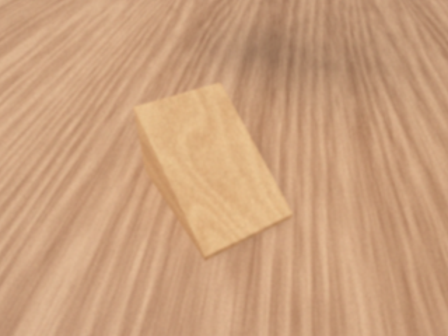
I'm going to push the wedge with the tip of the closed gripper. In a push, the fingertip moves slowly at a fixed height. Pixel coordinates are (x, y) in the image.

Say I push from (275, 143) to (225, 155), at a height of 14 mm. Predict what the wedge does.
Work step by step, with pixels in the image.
In the image, it goes mostly left.
The center of mass is at (204, 161).
The push's line passes through the center of mass.
Pushing left, through the center of mass, slides it with almost no turn.
Answer: It slides along with almost no turn.
